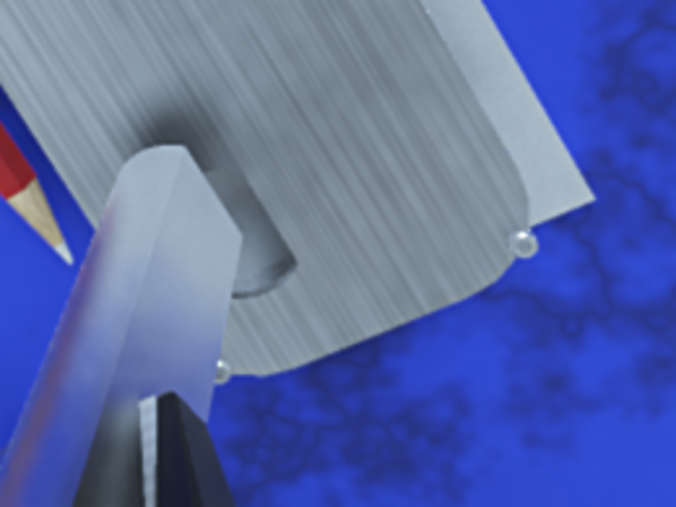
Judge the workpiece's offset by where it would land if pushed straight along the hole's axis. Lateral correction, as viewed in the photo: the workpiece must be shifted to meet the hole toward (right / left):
Right

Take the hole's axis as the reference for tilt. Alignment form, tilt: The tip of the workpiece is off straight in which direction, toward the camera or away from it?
The tip is off straight by 7.1° toward the camera.

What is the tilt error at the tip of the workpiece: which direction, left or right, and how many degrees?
Right, 7.2°

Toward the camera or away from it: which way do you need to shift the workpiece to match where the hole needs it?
Away

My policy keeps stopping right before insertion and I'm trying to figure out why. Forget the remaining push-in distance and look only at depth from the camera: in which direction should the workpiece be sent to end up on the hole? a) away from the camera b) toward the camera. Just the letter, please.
a

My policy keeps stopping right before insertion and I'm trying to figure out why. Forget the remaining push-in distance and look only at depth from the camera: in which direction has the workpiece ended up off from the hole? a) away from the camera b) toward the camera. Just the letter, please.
b
